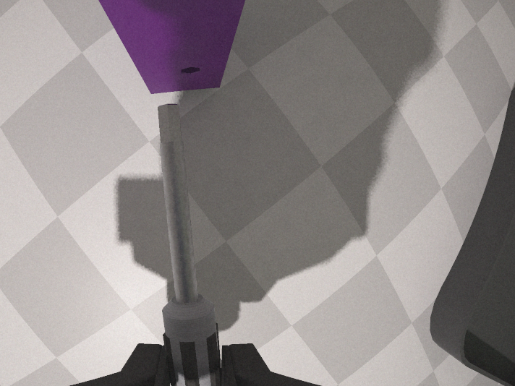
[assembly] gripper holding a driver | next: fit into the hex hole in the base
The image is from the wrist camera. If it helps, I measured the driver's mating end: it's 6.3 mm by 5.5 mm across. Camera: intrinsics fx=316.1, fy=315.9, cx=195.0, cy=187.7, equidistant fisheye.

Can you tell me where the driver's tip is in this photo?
[168, 105]
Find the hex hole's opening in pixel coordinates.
[190, 70]
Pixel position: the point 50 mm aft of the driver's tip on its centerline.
[186, 288]
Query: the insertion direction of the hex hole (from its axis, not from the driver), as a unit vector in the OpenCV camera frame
[-0.09, -0.99, -0.05]
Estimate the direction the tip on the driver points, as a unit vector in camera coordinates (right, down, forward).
[-0.09, -0.99, -0.05]
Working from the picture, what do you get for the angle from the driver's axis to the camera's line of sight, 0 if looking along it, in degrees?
77.4 degrees
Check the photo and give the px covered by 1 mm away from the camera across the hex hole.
1.0
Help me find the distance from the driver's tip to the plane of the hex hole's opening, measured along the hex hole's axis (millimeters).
12.9 mm
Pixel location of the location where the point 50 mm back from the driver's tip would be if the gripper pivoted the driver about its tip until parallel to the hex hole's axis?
[186, 288]
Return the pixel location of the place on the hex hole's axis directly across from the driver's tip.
[194, 111]
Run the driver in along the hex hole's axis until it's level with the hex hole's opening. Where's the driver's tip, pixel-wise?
[164, 61]
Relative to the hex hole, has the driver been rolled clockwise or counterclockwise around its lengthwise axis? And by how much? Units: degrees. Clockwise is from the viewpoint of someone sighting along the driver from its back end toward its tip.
0.0 degrees
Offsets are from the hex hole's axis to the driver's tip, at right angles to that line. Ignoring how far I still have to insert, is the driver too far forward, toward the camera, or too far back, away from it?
It's too far forward.
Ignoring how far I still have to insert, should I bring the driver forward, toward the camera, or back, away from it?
I should bring it back.
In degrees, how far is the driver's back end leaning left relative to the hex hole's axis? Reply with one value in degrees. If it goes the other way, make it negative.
0.0
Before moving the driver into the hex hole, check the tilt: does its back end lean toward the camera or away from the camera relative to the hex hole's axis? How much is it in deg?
0.0 degrees
